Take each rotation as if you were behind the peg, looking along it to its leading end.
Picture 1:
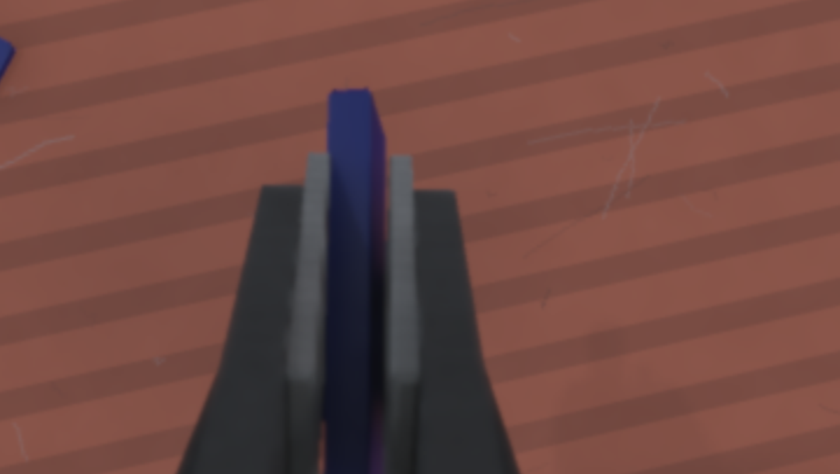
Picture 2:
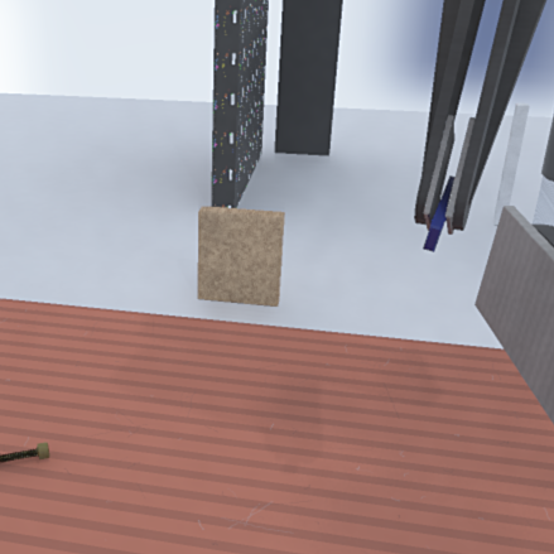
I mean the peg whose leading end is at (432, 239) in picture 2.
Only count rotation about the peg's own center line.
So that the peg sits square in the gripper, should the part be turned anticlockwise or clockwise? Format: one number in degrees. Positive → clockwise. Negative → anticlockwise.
9
